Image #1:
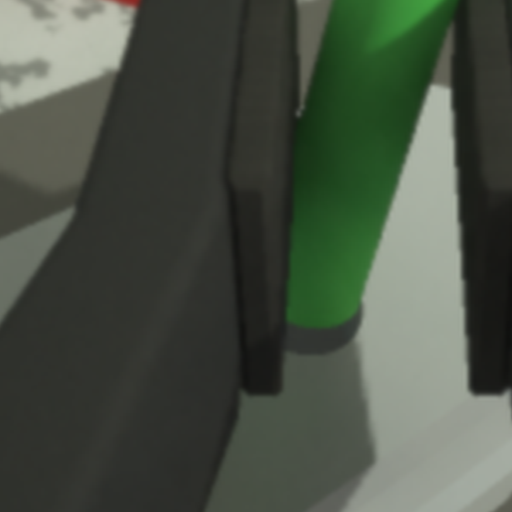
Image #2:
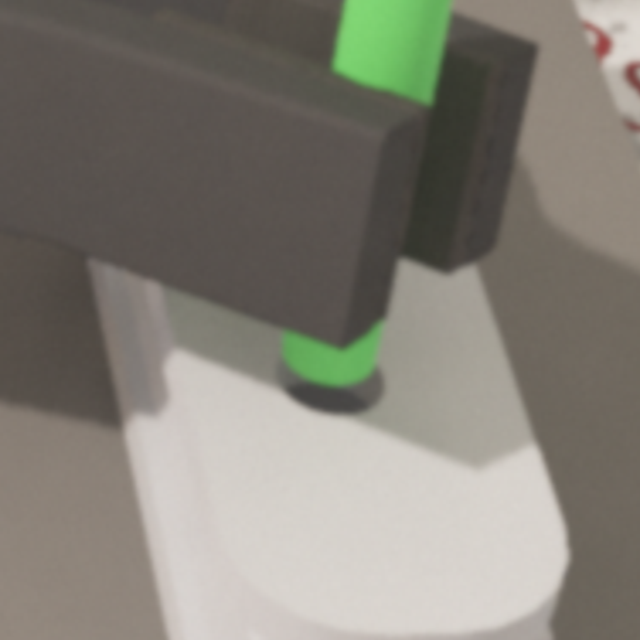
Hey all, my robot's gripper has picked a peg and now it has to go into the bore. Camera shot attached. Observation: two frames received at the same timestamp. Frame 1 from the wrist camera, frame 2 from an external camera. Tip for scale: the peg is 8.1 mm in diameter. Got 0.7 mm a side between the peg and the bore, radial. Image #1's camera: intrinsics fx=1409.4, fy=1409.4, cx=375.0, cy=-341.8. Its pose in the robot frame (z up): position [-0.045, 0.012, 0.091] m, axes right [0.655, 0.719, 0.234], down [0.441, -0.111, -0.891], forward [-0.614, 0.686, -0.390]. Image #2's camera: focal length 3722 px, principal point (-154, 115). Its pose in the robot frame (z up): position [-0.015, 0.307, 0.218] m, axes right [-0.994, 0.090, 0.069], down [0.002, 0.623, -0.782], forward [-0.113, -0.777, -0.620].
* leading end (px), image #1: (309, 282)
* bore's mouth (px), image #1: (302, 300)
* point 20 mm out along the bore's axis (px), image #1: (363, 97)
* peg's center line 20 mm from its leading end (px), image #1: (372, 73)
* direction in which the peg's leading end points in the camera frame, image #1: [-0.23, 0.89, 0.39]
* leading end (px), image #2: (328, 352)
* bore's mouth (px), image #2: (330, 378)
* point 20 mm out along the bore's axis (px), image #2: (366, 200)
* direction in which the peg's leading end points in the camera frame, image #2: [-0.07, 0.78, 0.62]
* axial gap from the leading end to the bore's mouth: 2.7 mm
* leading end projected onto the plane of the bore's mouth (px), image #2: (324, 375)
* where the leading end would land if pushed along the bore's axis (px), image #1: (301, 307)

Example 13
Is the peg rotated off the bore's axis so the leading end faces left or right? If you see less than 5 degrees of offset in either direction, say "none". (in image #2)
none

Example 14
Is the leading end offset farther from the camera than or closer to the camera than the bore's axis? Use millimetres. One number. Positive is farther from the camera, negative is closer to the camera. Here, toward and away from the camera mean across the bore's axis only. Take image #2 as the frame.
0.3

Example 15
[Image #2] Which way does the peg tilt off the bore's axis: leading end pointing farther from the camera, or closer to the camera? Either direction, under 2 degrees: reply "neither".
neither

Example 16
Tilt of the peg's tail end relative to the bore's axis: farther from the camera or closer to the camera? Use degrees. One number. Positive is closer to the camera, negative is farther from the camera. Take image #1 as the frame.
0
